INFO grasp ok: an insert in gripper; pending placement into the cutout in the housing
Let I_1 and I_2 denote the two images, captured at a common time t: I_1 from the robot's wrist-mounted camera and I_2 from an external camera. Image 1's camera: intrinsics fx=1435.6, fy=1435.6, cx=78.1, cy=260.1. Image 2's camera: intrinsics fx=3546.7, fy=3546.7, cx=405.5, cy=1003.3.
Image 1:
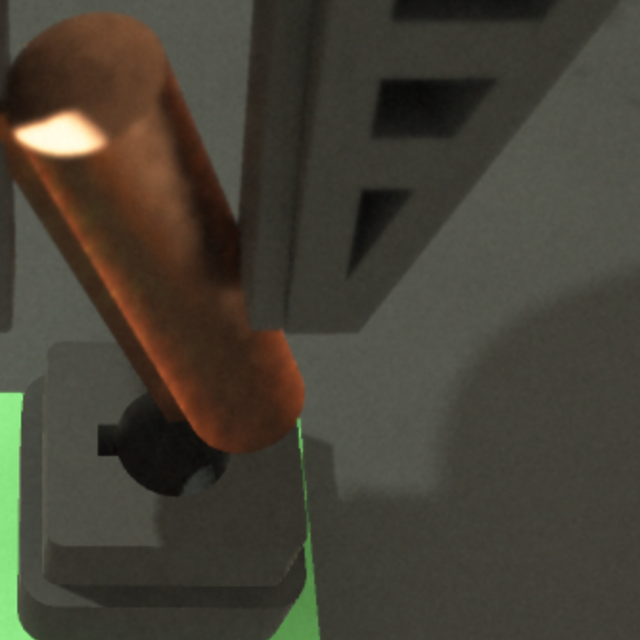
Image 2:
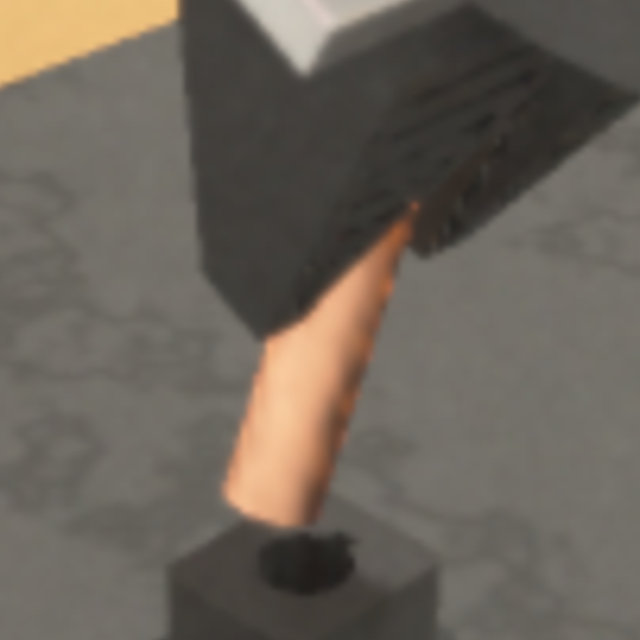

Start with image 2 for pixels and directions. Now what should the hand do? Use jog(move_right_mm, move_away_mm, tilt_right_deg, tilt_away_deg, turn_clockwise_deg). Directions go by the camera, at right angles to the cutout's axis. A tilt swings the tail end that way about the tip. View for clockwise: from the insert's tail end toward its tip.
jog(3.3, 3.3, -15, -15, 0)
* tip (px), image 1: (244, 397)
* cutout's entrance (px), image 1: (173, 441)
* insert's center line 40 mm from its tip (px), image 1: (100, 114)
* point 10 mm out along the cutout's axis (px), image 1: (187, 393)
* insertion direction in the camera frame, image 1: [-0.06, 0.50, 0.87]
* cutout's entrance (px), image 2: (304, 563)
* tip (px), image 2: (271, 503)
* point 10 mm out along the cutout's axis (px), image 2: (305, 482)
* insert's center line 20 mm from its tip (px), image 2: (329, 316)
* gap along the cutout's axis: 9.8 mm
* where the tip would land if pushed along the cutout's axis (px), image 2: (270, 583)
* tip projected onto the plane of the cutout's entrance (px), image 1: (227, 443)
